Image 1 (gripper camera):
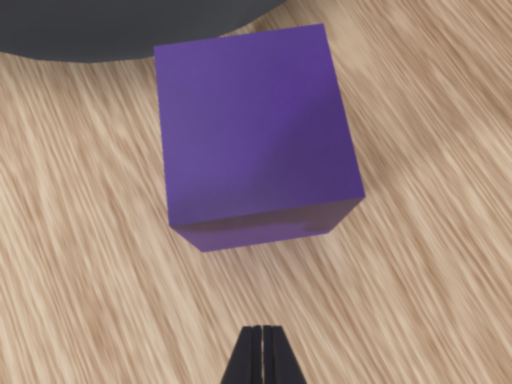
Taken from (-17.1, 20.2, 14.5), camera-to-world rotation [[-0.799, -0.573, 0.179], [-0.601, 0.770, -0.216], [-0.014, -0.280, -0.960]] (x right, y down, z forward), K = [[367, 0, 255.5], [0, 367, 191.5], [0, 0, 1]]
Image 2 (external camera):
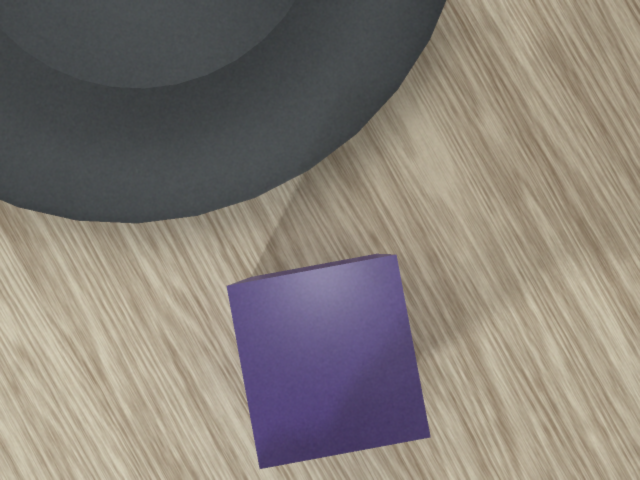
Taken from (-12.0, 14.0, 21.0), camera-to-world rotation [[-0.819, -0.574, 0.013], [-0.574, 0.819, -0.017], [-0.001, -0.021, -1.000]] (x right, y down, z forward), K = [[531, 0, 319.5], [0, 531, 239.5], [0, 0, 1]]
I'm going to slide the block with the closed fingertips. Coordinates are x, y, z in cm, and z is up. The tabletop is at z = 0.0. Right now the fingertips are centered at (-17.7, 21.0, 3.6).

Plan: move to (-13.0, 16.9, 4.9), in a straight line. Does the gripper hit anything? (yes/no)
yes
